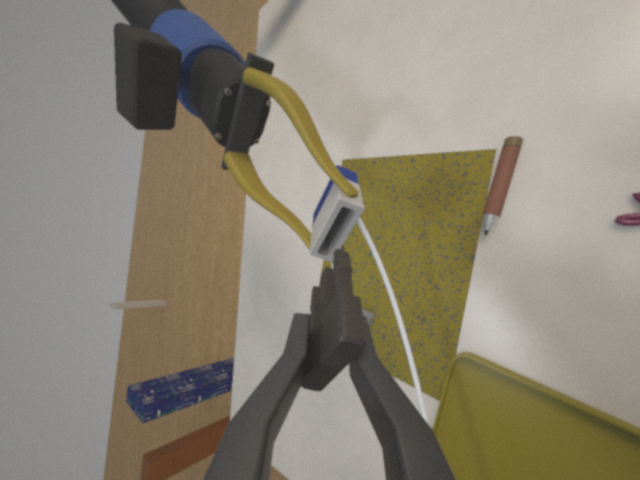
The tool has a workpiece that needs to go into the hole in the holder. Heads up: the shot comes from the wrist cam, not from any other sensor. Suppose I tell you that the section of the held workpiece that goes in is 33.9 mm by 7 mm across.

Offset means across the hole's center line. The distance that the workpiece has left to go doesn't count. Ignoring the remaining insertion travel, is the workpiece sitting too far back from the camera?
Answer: Yes.

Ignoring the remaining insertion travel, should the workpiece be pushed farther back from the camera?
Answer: No.

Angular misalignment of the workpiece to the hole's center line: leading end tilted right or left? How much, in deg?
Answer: 0°

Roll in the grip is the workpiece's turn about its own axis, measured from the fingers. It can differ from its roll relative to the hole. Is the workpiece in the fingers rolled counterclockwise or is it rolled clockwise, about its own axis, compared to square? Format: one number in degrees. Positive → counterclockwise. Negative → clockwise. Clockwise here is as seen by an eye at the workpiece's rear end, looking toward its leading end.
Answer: -21
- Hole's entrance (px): [335, 233]
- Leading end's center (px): [329, 272]
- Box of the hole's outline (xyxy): [316, 205, 356, 257]
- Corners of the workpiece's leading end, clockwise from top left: [336, 248], [349, 253], [323, 293], [311, 289]
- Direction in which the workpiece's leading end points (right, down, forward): [0.02, -0.60, 0.80]
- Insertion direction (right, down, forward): [0.03, -0.60, 0.80]
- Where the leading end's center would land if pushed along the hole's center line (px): [329, 240]
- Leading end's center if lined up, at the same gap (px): [336, 264]
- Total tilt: 0°
